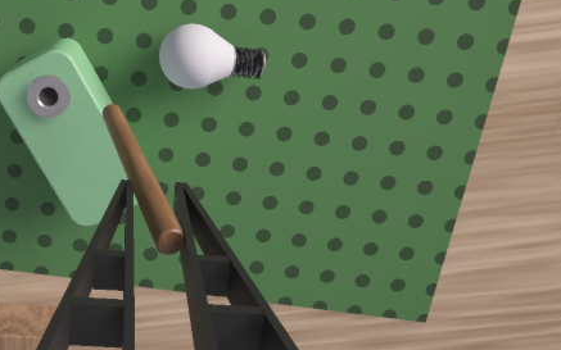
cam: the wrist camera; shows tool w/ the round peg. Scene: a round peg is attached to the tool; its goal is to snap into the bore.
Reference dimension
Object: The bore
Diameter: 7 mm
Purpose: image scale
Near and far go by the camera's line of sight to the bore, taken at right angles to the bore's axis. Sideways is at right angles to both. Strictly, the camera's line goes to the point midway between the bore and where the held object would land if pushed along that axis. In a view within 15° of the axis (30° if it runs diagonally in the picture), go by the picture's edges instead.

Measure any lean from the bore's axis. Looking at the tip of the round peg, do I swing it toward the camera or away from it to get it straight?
Away
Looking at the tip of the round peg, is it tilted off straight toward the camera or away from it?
Toward
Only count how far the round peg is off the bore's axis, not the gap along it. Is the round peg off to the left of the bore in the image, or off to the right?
It's off to the right.
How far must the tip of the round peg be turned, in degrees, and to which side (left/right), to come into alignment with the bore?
15 degrees, right
